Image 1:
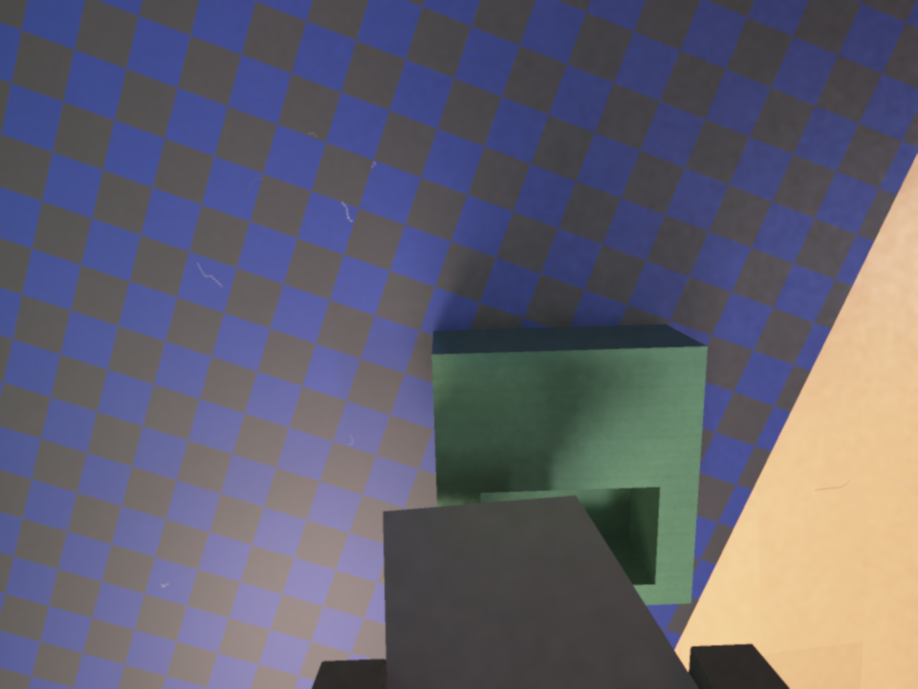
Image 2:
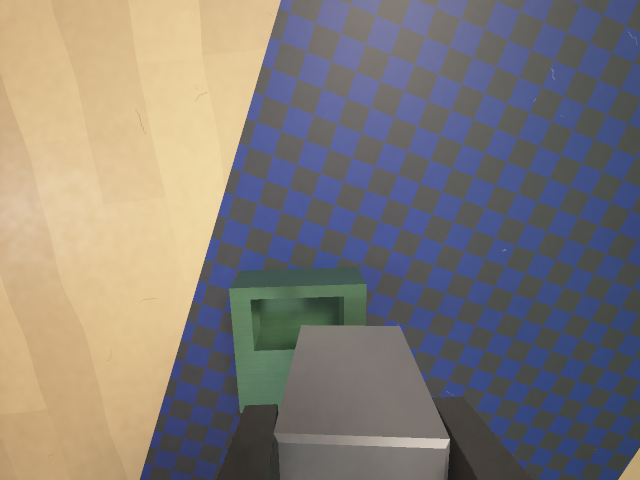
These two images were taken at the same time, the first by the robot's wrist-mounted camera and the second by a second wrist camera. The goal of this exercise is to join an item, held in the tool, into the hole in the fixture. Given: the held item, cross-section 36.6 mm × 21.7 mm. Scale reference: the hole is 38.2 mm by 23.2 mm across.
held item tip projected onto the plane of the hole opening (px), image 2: (345, 334)
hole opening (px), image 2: (298, 324)

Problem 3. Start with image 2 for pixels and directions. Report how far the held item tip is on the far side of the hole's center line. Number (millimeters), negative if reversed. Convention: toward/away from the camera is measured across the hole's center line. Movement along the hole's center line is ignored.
7

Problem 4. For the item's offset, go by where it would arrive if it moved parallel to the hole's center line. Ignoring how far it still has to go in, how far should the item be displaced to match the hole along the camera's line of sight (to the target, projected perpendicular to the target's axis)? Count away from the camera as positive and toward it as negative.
-7 mm
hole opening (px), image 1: (569, 539)
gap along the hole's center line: 12 mm
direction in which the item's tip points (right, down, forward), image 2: [0.07, -0.18, 0.98]
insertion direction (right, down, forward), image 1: [-0.03, -0.22, 0.98]
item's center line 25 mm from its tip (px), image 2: (353, 392)
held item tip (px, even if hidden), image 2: (349, 350)
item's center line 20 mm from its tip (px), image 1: (500, 620)
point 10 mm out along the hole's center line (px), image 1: (579, 565)

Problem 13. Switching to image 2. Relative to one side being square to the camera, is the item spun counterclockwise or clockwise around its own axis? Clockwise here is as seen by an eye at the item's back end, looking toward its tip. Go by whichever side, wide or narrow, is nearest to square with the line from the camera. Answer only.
clockwise
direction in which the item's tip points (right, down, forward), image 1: [-0.13, -0.25, 0.96]

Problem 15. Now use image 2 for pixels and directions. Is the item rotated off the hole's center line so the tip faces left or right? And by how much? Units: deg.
5° right

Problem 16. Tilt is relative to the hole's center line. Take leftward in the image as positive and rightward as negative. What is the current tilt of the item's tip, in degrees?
-5°
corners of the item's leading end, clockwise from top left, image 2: (304, 326), (395, 327), (394, 374), (306, 372)

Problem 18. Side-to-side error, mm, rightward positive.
19 mm

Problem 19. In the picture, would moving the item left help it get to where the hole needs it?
Yes
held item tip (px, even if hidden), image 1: (480, 550)
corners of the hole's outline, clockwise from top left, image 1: (480, 493), (660, 486), (655, 584), (482, 591)
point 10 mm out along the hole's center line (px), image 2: (297, 336)
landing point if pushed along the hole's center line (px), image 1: (477, 519)

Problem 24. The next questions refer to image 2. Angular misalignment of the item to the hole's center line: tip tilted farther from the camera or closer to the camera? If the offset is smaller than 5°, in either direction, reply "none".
none

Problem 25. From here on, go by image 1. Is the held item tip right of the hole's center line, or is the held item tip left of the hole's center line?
left

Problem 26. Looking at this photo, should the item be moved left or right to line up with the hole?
It should be moved right.
